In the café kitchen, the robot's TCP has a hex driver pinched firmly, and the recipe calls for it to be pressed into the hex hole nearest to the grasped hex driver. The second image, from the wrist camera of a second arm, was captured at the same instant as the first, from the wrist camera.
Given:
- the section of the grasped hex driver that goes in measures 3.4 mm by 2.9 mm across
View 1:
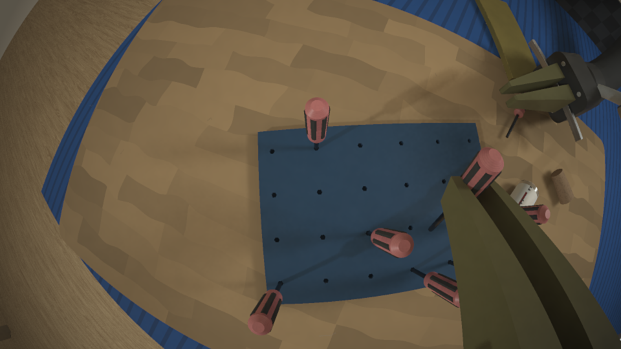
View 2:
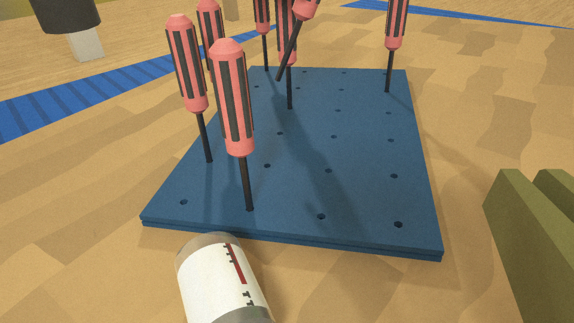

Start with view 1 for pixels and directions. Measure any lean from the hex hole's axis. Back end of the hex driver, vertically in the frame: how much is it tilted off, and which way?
21°, up

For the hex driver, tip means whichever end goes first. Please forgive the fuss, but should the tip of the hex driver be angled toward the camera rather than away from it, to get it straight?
Yes

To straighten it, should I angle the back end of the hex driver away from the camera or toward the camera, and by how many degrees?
Away from the camera, 9 degrees
